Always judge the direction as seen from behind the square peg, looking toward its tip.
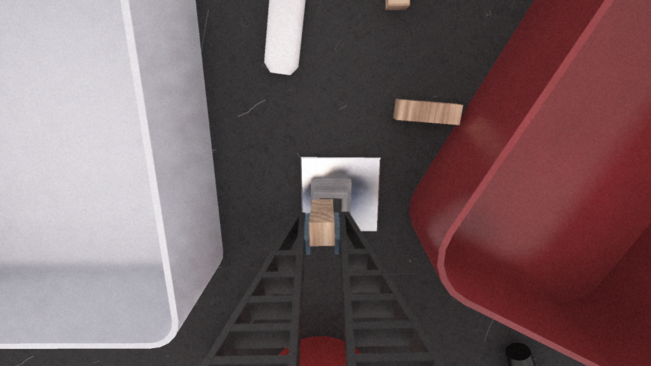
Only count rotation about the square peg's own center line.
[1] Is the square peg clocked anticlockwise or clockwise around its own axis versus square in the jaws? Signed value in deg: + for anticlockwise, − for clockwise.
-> 0
